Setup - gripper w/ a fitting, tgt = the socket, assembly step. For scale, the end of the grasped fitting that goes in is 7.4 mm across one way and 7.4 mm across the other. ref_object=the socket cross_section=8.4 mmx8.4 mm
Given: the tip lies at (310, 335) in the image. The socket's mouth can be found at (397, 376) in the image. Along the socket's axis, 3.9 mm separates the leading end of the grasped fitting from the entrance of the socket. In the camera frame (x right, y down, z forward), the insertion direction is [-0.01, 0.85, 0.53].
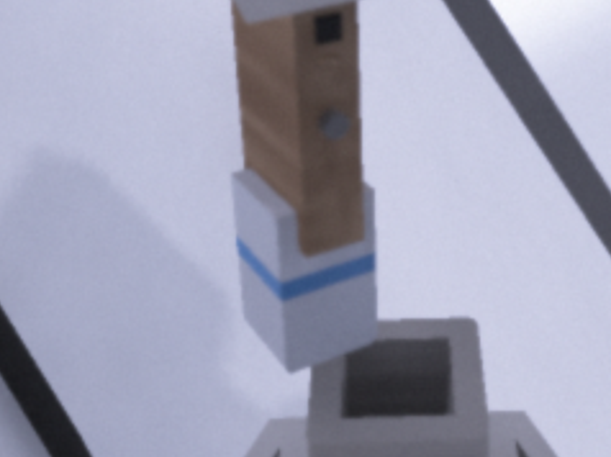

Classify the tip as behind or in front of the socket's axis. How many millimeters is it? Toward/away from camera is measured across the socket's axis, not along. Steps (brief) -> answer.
Tip at (310, 335), socket at (397, 376)
Gap along the axis ≈ 3.9 mm
Pushed straight in, it lands at (313, 374)
Its miss has a component of 7.2 px away from the viewer
Scale that way ≈ 9.18 px/mm
Offset = 7.2 / 9.18 = 0.8 mm
Answer: behind, 0.8 mm

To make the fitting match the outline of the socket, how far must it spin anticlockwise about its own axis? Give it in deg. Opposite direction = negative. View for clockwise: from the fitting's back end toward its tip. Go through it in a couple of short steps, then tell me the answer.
Across its tip, its midline runs from (269, 350) to (349, 321)
Matched to the socket, that would run from (265, 336) to (354, 334)
So it's rolled about 30° anticlockwise
Answer: -30

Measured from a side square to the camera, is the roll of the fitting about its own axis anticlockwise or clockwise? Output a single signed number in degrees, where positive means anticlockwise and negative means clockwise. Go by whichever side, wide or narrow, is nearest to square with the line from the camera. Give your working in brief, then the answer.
Across its tip, its midline runs from (269, 350) to (349, 321)
Square to the camera, that would run from (265, 339) to (354, 332)
So it's rolled about 25° anticlockwise
Answer: 25

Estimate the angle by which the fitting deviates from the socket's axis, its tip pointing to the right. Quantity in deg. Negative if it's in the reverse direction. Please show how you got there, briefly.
Tip at (310, 335)
20 mm back along its center line: (296, 89)
If it were straight, that would be at (293, 102)
The difference has a component of 2.8 px to the right
At about 15.39 px/mm, that's 2.8 / 15.39 = 0.2 mm
Its back end leans asin(0.2 / 20) = 1° that way, so its tip points to the left
Answer: -1

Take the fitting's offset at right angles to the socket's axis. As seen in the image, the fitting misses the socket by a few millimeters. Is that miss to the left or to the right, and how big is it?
To the left, 6.4 mm

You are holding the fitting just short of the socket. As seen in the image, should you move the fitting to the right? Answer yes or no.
Yes

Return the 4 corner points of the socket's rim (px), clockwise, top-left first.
(343, 340), (449, 337), (455, 414), (340, 418)

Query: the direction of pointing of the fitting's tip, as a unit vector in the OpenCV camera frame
[-0.01, 0.89, 0.45]

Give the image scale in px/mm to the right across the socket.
13.1

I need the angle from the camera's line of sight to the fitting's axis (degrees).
54 degrees

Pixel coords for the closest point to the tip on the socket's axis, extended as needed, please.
(396, 337)
